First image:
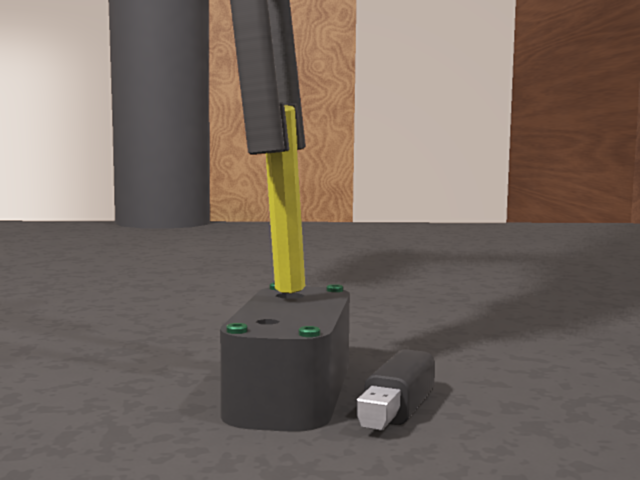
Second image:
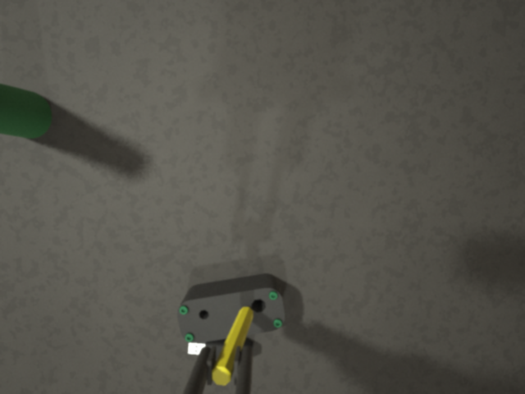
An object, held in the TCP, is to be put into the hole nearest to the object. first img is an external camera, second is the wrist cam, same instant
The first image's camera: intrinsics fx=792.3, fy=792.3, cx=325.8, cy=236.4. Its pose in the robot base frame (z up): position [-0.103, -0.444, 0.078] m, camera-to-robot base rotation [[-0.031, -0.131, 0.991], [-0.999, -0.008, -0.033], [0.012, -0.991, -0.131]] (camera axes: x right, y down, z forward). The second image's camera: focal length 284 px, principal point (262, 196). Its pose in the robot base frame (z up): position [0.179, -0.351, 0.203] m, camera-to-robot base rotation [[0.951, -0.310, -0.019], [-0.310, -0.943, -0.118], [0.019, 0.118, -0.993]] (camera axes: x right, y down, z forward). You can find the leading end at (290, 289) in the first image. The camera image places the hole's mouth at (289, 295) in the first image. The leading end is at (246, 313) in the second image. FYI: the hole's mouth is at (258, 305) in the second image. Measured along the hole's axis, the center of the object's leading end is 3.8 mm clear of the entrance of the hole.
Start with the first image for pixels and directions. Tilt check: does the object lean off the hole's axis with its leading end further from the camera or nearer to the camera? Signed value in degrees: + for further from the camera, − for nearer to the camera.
9

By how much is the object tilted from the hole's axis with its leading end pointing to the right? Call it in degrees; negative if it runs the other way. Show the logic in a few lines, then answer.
Leading end at (290, 289)
30 mm back along its center line: (284, 196)
If it were straight, that would be at (291, 194)
The difference has a component of 6.7 px to the left
At about 3.25 px/mm, that's 6.7 / 3.25 = 2.1 mm
Its rear end leans asin(2.1 / 30) = 4° that way, so its leading end points to the right
Final answer: 4

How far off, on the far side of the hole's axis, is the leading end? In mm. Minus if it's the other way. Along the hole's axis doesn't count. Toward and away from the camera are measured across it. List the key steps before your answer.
The first image: leading end at (290, 289), hole at (289, 295)
The second image: leading end at (246, 313), hole at (258, 305)
Let g be the gap along the axis, d the offset away from the first image's camera, and s the offset to the right in the first image
s ≈ 0.2 mm
In the first image it looks 2.1 mm out along the axis: 0.98 g + 0.2 d = 2.1
In the second image it looks -7.7 mm across the axis (right is positive): 0.95 d + 0.31 s = -7.7
Solving: g = 3.8 mm, d = -8.2 mm
Final answer: -8.2
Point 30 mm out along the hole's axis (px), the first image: (290, 204)
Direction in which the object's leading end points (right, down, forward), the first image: [0.05, 0.96, 0.29]
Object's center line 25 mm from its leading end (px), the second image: (237, 335)
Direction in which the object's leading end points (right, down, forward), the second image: [0.15, -0.10, 0.98]
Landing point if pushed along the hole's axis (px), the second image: (246, 310)
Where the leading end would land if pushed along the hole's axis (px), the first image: (290, 300)

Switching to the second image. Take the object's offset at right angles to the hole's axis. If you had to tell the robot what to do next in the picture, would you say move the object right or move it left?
I'd say move it right.
